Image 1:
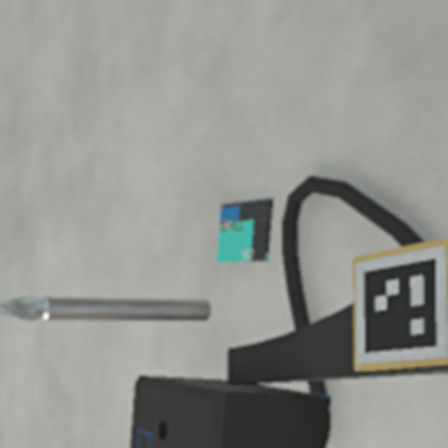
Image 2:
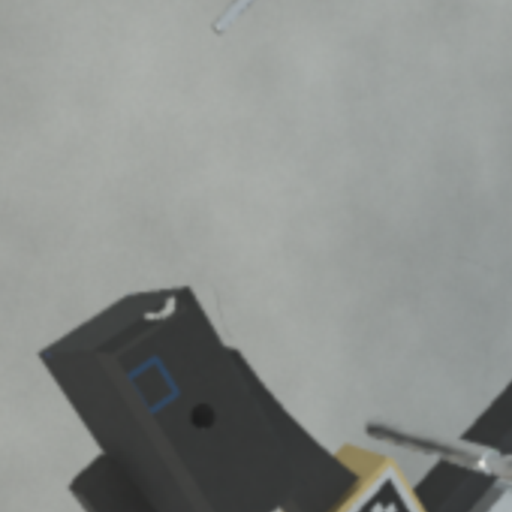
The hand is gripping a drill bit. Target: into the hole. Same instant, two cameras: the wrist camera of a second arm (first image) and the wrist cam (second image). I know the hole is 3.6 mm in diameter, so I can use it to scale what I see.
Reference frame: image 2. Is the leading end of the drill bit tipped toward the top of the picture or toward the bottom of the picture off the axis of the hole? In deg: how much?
8° up
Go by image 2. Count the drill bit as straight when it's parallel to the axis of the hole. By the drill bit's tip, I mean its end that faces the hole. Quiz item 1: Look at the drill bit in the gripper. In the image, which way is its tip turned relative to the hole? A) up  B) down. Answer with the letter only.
A
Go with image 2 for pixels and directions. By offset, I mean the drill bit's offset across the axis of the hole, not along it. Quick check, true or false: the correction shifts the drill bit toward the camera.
True
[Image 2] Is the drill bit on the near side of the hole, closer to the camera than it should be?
No
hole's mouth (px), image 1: x=162, y=430
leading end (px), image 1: x=206, y=310
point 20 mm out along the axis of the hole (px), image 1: x=53, y=428
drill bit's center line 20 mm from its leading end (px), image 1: x=91, y=309
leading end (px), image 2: x=373, y=426
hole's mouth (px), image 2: x=203, y=416
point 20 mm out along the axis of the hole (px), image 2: x=277, y=420
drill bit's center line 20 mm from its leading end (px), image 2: x=456, y=451
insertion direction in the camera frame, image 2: [-0.61, -0.07, 0.79]
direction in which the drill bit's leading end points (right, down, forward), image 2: [-0.60, -0.20, 0.77]
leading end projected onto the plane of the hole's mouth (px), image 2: x=366, y=425
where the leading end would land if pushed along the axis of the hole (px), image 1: x=217, y=311
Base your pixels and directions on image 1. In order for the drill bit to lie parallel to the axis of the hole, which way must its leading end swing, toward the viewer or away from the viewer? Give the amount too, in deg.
6° toward
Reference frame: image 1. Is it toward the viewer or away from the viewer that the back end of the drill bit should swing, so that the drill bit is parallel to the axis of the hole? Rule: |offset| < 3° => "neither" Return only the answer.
away
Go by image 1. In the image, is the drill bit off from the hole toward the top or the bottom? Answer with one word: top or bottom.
top
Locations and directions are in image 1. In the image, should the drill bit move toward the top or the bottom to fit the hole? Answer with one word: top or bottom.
bottom
